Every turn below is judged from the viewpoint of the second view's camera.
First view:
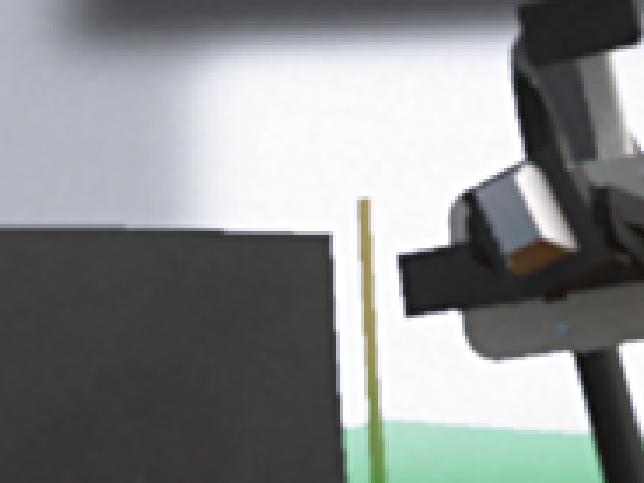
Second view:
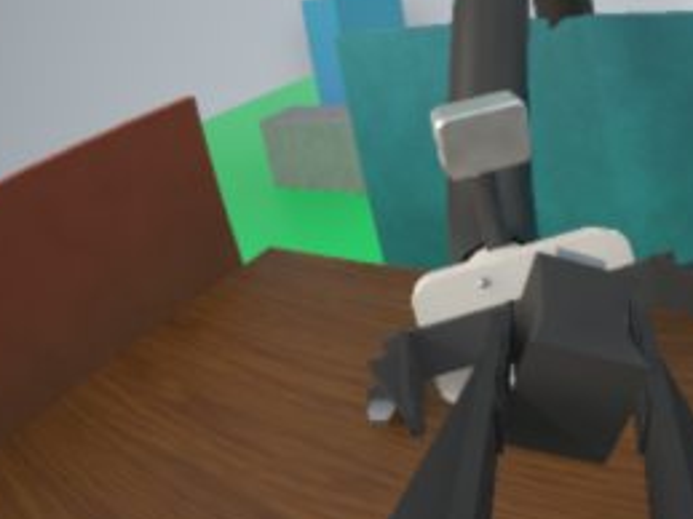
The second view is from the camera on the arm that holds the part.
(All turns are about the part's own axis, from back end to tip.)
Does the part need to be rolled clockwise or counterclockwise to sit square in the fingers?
Counterclockwise
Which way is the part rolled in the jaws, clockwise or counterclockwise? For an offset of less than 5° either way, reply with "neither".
Clockwise
